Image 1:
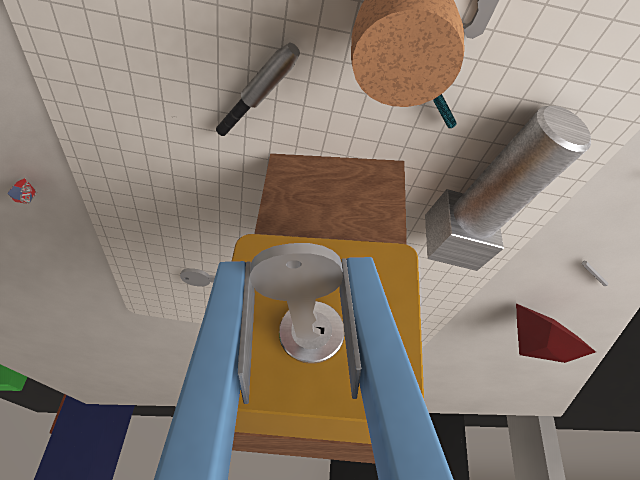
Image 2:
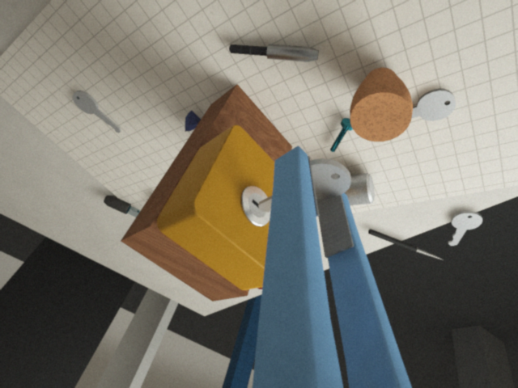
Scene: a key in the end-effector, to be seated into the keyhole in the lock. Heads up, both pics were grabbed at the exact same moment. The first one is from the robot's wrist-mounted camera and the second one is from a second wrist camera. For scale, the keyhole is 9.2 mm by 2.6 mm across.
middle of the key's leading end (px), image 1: [309, 336]
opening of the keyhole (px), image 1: [311, 329]
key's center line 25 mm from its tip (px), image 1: [302, 303]
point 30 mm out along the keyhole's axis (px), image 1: [309, 290]
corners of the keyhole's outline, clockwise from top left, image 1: [299, 325], [324, 327], [324, 334], [298, 332]
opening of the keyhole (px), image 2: [257, 205]
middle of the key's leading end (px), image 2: [260, 208]
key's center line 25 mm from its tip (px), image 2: [294, 193]
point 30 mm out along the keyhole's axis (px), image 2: [299, 188]
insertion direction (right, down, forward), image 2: [-0.72, 0.31, 0.62]
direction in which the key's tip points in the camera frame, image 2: [-0.68, 0.35, 0.64]
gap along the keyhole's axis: 4.3 mm
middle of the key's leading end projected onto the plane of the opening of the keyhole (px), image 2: [255, 211]
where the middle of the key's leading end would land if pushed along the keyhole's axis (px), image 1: [310, 341]
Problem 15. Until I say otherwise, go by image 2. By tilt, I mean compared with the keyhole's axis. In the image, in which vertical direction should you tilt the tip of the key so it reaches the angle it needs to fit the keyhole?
Up
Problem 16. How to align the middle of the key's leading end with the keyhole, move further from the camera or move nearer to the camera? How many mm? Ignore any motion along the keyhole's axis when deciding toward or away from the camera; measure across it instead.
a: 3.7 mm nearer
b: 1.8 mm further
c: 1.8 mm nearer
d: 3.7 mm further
d
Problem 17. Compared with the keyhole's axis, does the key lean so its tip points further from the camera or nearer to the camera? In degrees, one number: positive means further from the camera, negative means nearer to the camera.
+2
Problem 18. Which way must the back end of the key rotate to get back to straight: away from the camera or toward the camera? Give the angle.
Away from the camera, 2°
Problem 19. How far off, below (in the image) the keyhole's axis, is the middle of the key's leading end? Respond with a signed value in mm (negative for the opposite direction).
+2.6
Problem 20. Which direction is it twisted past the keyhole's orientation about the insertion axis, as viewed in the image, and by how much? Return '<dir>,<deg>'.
counterclockwise,8
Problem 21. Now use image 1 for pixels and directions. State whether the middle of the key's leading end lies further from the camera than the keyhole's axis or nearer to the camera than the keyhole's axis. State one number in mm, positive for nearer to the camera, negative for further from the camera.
+4.4
